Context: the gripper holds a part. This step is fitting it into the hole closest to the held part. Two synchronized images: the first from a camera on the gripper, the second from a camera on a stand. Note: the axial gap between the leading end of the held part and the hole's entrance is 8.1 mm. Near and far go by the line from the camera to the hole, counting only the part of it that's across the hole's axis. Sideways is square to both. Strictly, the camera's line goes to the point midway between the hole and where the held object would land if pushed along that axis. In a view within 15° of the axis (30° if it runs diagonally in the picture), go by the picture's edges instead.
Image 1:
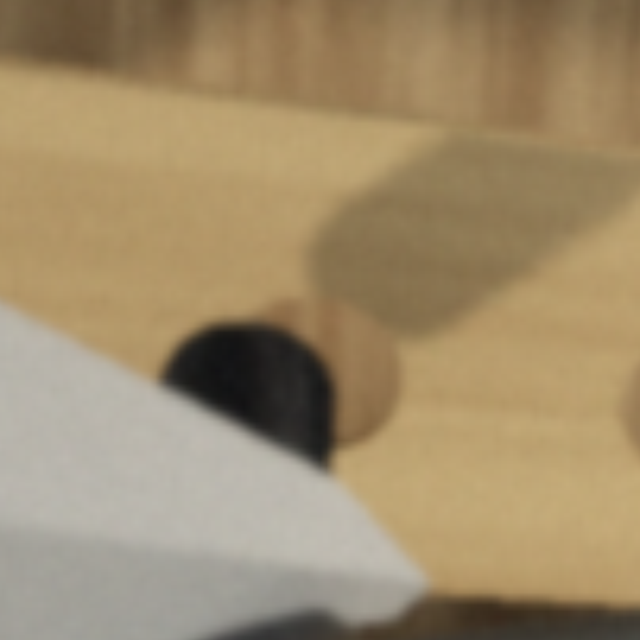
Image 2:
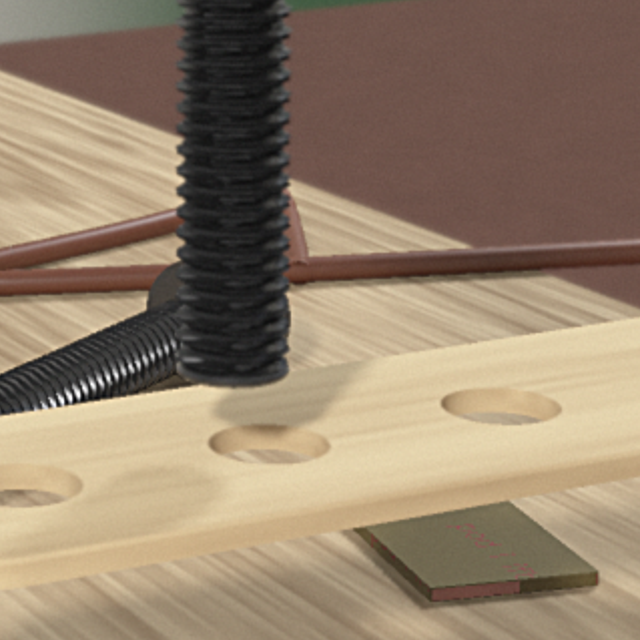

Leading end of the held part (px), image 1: [249, 392]
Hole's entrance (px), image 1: [313, 375]
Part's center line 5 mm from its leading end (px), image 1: [245, 413]
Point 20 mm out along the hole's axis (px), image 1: [300, 463]
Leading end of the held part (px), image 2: [232, 374]
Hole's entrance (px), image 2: [268, 444]
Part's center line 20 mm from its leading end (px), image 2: [232, 186]
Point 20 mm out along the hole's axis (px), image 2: [271, 260]
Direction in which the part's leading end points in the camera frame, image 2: [0.04, 0.98, 0.21]
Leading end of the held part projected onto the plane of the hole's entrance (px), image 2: [231, 447]
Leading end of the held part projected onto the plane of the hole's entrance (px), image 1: [256, 359]

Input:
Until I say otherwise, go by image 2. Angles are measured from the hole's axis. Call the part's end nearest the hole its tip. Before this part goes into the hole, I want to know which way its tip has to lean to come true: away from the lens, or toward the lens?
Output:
Away from the lens

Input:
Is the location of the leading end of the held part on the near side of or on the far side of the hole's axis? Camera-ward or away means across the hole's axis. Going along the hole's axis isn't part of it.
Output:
Near side

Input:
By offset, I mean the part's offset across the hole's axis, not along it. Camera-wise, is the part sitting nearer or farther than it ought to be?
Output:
nearer
